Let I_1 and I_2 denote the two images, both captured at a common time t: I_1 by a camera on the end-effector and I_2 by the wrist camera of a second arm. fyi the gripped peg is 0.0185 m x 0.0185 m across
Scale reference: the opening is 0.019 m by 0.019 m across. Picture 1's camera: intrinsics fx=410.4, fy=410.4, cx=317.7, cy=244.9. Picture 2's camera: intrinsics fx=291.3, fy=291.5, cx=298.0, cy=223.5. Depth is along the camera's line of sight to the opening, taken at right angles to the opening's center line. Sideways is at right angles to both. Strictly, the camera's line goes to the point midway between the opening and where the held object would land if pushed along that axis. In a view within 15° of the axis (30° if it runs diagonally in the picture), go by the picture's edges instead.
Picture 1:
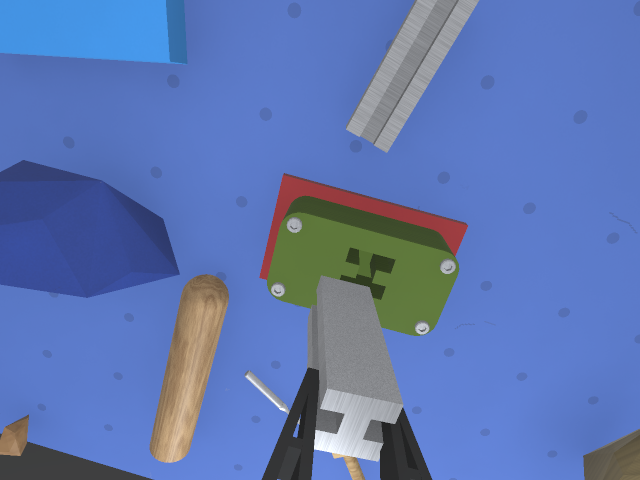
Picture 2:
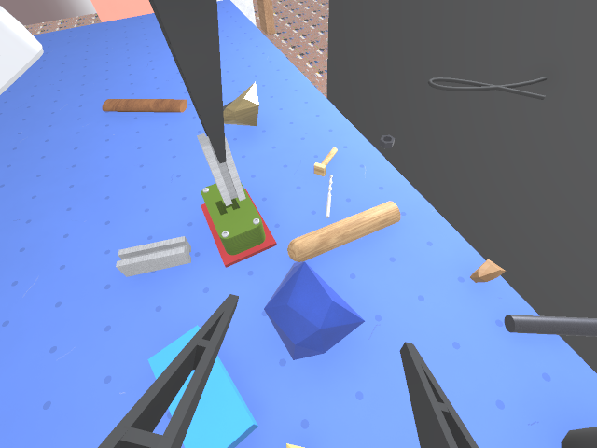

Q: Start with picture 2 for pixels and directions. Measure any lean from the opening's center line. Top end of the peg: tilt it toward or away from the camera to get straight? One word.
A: toward
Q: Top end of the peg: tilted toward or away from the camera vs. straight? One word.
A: away
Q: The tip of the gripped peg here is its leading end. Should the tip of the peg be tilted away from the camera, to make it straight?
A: Yes
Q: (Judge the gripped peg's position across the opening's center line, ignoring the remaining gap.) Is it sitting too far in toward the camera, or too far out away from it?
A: Too far in toward the camera
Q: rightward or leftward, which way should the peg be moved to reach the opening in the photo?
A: leftward
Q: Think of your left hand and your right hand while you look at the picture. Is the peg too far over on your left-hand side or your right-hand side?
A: It's too far over on the right-hand side.
